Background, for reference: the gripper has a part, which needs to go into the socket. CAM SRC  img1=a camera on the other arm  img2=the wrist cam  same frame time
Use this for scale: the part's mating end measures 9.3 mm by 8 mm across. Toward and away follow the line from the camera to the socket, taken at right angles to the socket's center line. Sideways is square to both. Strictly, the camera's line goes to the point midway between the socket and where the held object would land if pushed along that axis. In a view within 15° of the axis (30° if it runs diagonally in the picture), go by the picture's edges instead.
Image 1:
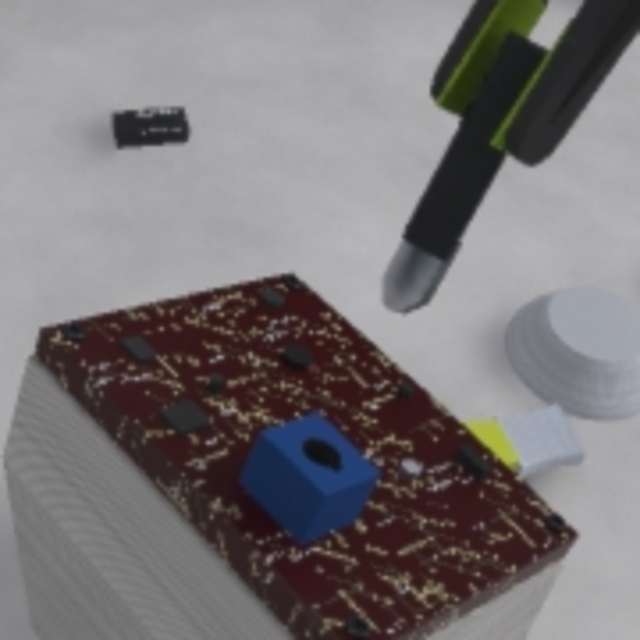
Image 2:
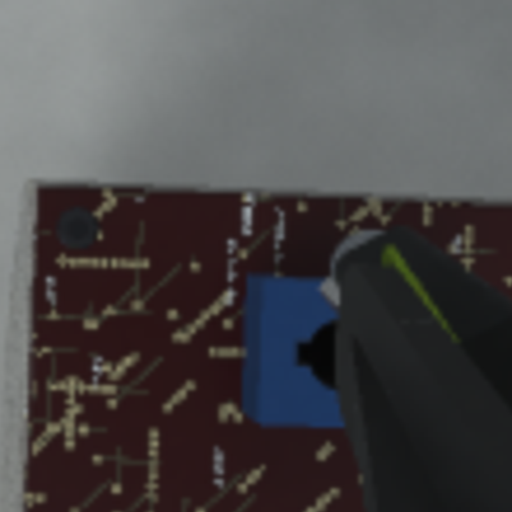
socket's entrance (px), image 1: [321, 452]
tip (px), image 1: [391, 307]
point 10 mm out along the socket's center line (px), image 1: [339, 416]
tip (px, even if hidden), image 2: [362, 262]
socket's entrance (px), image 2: [342, 355]
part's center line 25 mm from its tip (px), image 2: [423, 314]
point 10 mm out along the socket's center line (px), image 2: [359, 362]
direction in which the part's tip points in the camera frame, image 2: [0.03, -0.10, 0.99]
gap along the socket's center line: 45 mm
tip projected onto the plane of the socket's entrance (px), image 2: [288, 249]
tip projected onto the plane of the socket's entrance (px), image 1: [302, 491]
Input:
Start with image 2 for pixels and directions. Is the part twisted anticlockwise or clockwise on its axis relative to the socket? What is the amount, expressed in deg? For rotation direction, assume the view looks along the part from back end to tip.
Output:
32° anticlockwise
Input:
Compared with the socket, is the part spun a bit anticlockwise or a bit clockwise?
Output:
anticlockwise
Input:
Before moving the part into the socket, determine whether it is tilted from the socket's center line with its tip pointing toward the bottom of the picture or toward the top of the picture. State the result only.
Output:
up
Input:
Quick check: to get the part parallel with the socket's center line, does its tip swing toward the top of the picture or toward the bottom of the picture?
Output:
down
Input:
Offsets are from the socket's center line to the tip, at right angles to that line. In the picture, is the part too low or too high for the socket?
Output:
It's too high in the picture.
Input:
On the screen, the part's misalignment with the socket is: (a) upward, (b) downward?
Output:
(a) upward
